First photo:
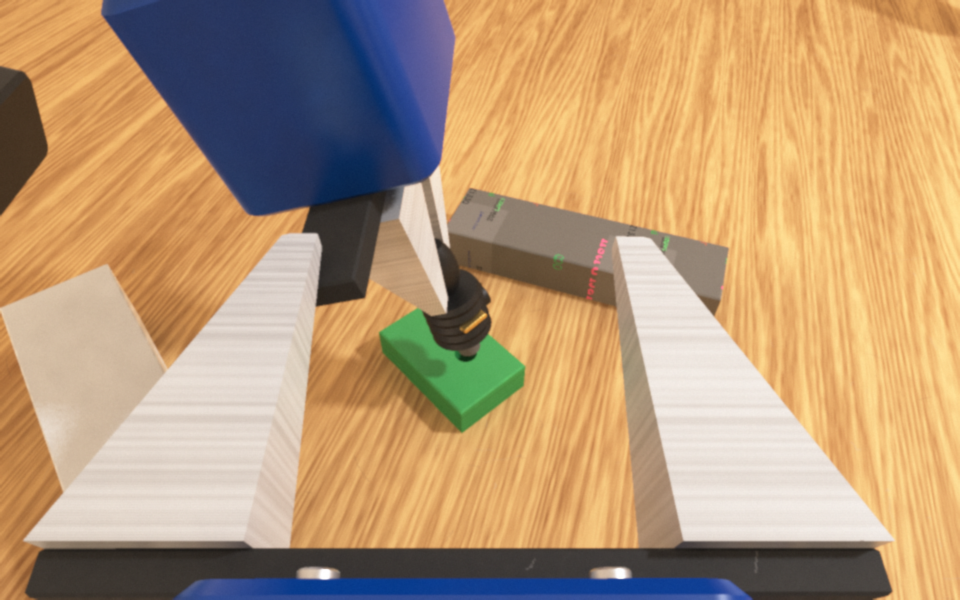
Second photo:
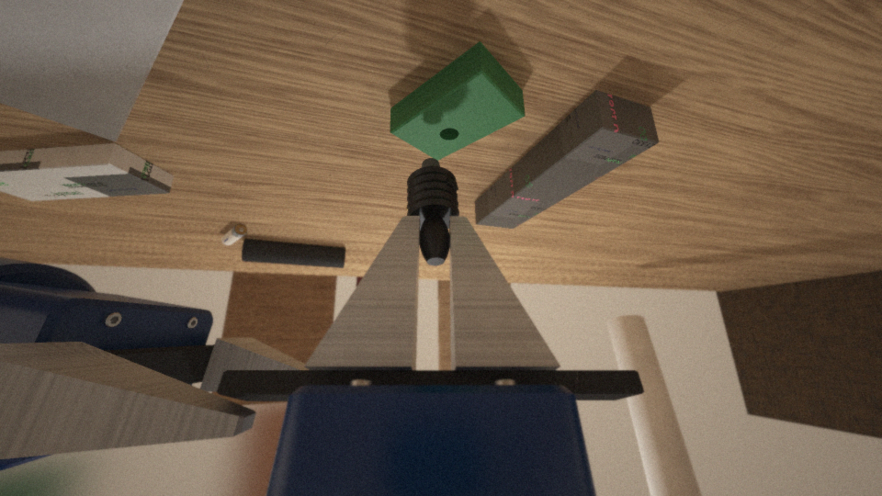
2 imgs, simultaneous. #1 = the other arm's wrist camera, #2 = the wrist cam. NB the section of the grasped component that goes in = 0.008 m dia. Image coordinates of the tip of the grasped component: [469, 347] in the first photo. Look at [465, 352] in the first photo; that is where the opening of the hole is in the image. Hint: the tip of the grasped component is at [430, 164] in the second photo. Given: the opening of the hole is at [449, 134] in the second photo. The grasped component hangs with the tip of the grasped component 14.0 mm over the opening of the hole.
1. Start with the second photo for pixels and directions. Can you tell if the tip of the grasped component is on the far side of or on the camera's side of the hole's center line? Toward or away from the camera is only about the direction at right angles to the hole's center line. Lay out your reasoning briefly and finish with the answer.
The second photo: leading end at [430, 164], hole at [449, 134]
The first photo: leading end at [469, 347], hole at [465, 352]
Let g be the gap along the axis, d the offset away from the second photo's camera, and s the offset to the right in the second photo
s ≈ -8.5 mm
In the second photo it looks 12.2 mm out along the axis: 0.81 g + 0.59 d + 0.02 s = 12.2
In the first photo it looks 1.4 mm across the axis (right is positive): 1.0 d + 0.04 s = 1.4
Solving: g = 14.0 mm, d = 1.7 mm
Final answer: Far side
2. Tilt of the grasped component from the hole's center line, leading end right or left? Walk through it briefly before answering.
Leading end at [430, 164]
30 mm back along its center line: [433, 220]
If it were straight, that would be at [431, 228]
The difference has a component of 3.2 px right
At about 2.47 px/mm, that's 3.2 / 2.47 = 1.3 mm
Its tail end leans asin(1.3 / 30) = 2° that way, so its leading end points left
Final answer: Left
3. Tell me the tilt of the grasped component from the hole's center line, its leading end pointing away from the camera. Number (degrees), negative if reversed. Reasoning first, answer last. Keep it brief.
Leading end at [430, 164]
30 mm back along its center line: [433, 220]
If it were straight, that would be at [431, 228]
The difference has a component of 5.9 px towards the camera
At about 0.87 px/mm, that's 5.9 / 0.87 = 6.8 mm
Its tail end leans asin(6.8 / 30) = 13° that way, so its leading end points away from the camera
Final answer: +13
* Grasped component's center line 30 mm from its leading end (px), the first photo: [447, 288]
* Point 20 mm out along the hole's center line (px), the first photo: [464, 318]
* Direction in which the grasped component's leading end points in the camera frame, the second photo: [-0.05, -0.87, 0.49]
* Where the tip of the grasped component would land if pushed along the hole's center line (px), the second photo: [430, 137]
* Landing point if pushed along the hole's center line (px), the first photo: [470, 371]
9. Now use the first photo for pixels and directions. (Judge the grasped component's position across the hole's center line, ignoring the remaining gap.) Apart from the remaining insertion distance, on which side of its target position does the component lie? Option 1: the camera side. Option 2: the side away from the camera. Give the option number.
1
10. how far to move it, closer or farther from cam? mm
farther, 8.5 mm
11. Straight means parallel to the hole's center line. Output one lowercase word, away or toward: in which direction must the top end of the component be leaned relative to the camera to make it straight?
toward
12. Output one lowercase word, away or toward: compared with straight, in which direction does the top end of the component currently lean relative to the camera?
away
